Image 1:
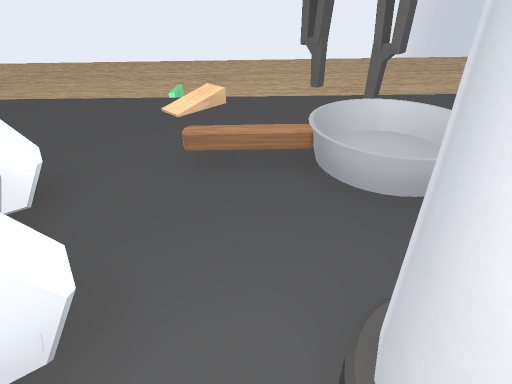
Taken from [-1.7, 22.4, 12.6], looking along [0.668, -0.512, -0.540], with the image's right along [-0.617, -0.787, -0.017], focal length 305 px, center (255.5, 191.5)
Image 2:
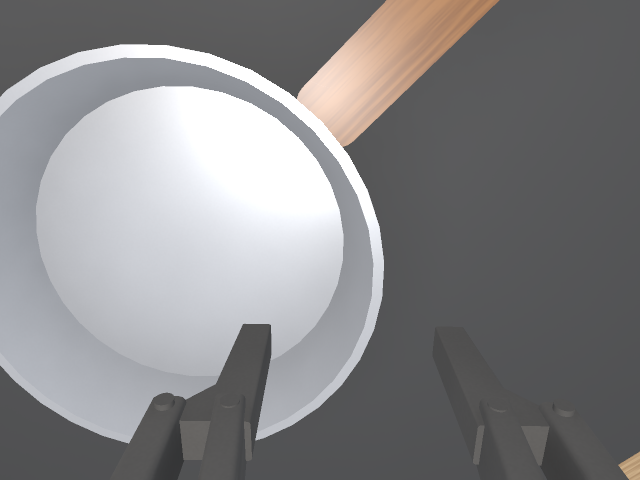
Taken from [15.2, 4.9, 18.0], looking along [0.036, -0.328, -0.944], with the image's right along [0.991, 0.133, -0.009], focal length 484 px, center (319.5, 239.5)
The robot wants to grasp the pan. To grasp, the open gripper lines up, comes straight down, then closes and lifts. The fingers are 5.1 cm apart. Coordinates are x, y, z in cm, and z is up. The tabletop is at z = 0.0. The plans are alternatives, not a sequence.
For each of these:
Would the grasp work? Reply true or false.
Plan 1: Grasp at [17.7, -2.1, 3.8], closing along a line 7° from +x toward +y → false
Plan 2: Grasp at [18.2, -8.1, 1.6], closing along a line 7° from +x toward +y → false
